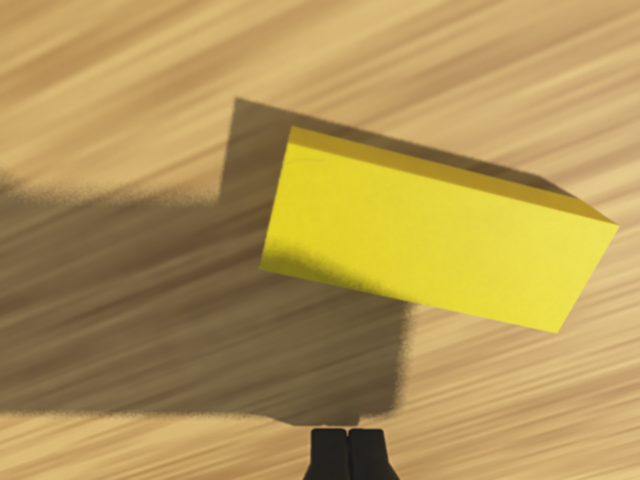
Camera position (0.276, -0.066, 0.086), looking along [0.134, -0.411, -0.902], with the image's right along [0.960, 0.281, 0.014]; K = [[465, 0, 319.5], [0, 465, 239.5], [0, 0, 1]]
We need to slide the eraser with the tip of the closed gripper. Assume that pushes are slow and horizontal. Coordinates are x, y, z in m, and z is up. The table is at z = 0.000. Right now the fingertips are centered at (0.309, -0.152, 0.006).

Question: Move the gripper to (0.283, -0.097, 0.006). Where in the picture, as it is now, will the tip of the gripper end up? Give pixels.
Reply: (302, 207)

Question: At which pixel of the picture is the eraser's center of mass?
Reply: (428, 232)

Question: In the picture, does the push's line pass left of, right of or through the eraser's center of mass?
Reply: Left of it

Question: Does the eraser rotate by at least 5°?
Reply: Yes.

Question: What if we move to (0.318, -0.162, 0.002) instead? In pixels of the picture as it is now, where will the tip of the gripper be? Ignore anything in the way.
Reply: (367, 457)
